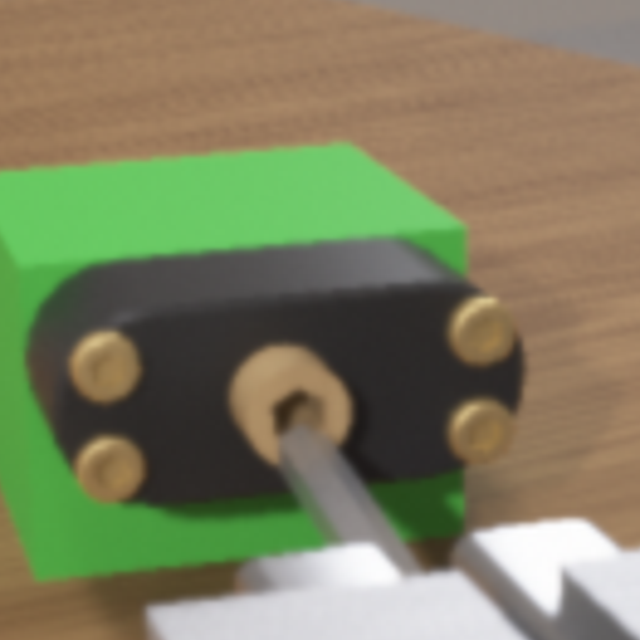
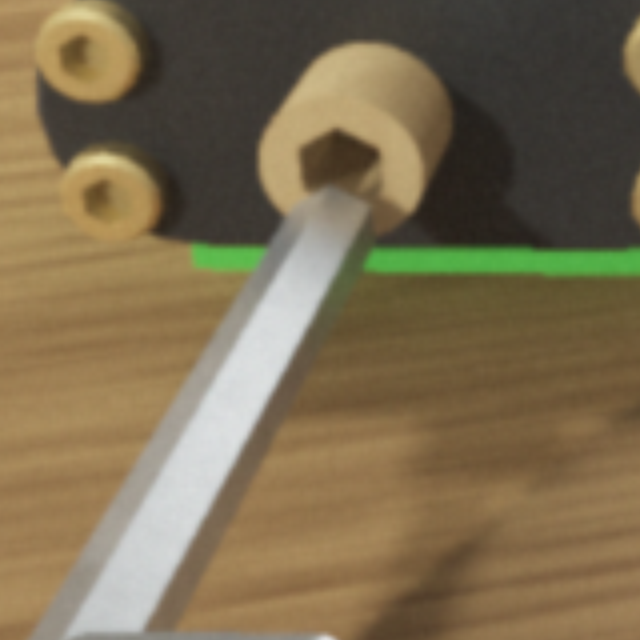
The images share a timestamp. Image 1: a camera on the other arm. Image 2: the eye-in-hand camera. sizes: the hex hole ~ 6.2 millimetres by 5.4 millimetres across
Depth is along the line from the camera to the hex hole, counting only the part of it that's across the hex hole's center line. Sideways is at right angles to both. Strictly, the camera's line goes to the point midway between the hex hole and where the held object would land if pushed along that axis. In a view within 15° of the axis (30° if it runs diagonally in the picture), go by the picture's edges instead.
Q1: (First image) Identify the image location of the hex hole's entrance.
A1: (298, 416)
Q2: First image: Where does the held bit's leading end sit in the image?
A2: (301, 449)
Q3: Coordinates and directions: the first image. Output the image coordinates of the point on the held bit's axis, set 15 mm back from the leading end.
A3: (341, 509)
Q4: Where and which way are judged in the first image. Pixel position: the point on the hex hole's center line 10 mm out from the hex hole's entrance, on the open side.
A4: (326, 450)
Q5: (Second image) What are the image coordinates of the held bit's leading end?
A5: (337, 220)
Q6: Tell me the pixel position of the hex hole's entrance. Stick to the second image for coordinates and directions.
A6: (341, 169)
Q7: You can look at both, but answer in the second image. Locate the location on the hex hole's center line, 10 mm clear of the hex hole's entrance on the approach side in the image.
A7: (285, 260)
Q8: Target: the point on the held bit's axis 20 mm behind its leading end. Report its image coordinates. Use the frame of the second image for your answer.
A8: (210, 444)
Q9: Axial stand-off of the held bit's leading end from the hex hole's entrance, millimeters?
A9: 1.3 mm
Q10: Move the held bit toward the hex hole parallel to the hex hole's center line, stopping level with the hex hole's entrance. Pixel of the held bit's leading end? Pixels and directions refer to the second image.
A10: (343, 209)
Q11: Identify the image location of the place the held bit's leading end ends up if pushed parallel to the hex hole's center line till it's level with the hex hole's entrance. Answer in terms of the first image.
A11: (298, 444)
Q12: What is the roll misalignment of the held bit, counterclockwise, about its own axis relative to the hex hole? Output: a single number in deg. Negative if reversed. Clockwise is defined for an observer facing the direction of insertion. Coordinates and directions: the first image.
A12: 0
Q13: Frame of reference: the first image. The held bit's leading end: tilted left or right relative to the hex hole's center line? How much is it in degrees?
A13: 1 degree right
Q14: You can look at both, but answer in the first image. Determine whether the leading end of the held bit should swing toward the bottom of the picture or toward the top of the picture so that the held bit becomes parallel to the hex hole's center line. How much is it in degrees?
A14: 2 degrees down
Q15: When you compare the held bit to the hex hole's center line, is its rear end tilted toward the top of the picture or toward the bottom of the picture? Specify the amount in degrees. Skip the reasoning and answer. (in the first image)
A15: 2 degrees down
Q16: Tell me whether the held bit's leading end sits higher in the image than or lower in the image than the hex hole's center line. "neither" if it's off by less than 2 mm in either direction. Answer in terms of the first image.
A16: lower
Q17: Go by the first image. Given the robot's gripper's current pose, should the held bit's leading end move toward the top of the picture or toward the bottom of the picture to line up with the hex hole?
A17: up
